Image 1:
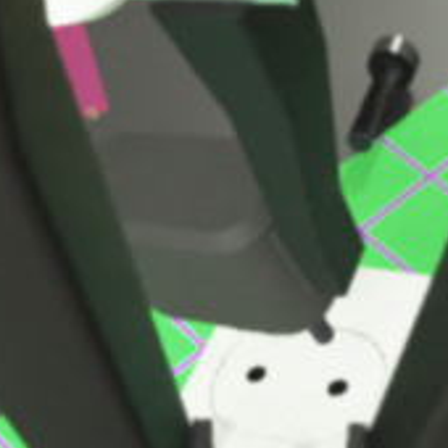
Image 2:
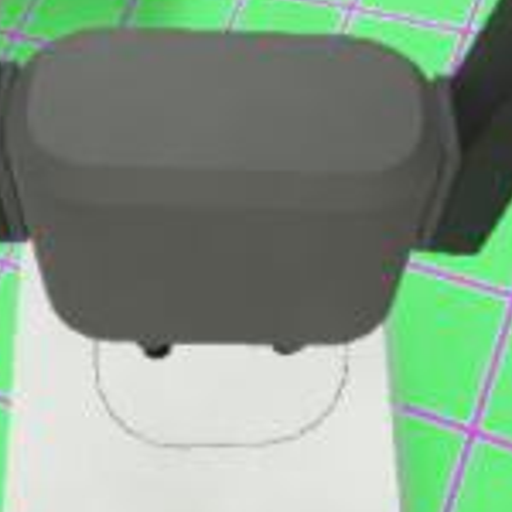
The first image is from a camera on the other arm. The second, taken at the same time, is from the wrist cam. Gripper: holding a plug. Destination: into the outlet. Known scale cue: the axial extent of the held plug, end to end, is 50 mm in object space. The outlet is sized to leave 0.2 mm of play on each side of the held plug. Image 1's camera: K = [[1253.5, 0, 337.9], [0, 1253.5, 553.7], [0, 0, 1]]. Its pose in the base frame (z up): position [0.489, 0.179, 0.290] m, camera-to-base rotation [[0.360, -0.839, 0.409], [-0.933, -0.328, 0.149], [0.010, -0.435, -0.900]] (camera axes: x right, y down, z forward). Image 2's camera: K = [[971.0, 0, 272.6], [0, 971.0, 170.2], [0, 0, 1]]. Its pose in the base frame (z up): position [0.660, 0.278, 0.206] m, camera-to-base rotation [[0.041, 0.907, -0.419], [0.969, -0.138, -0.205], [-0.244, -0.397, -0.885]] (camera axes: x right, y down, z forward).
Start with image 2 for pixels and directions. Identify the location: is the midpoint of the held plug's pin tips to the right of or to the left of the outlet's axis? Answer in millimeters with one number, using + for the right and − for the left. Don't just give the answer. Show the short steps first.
Tip at (220, 339), outlet at (221, 342)
Gap along the axis ≈ 12.7 mm
Pushed straight in, it lands at (223, 361)
Its miss has a component of 2.0 px to the right
Scale that way ≈ 6.81 px/mm
Offset = 2.0 / 6.81 = 0.3 mm
Final answer: 0.3
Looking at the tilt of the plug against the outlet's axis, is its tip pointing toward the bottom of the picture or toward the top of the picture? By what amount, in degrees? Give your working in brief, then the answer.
Tip at (220, 339)
50 mm back along its center line: (227, 96)
If it were straight, that would be at (204, 189)
The difference has a component of 99.0 px toward the top of the picture
At about 9.89 px/mm, that's 99.0 / 9.89 = 10.0 mm
Its rear end leans asin(10.0 / 50) = 12° that way, so its tip points toward the bottom of the picture
Final answer: 12° down
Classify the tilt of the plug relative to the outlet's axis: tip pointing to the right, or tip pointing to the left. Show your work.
Tip at (220, 339)
50 mm back along its center line: (227, 96)
If it were straight, that would be at (204, 189)
The difference has a component of 19.9 px to the right
At about 11.06 px/mm, that's 19.9 / 11.06 = 1.8 mm
Its rear end leans asin(1.8 / 50) = 2° that way, so its tip points to the left
Final answer: left
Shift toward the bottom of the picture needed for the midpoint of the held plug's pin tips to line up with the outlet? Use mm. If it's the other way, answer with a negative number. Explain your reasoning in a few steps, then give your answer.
Tip at (220, 339), outlet at (221, 342)
Gap along the axis ≈ 12.7 mm
Pushed straight in, it lands at (223, 361)
Its miss has a component of 19.6 px toward the bottom of the picture
Scale that way ≈ 6.71 px/mm
Offset = 19.6 / 6.71 = 2.9 mm
Final answer: -2.9
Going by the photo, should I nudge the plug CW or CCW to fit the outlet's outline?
Nudge it 2° CCW.
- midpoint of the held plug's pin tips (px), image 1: (284, 330)
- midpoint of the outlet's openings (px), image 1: (296, 380)
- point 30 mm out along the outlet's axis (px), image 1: (254, 281)
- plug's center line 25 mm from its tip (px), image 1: (232, 262)
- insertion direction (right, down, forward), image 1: [0.24, 0.51, 0.83]
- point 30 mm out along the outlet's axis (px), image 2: (214, 277)
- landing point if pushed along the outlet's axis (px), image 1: (300, 369)
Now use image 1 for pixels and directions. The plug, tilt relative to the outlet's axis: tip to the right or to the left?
right
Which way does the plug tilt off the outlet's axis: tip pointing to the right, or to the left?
right
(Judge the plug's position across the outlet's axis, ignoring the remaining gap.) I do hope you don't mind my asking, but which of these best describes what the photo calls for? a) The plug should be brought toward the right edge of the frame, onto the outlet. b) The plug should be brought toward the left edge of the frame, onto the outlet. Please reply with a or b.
b
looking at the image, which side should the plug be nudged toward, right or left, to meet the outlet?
left
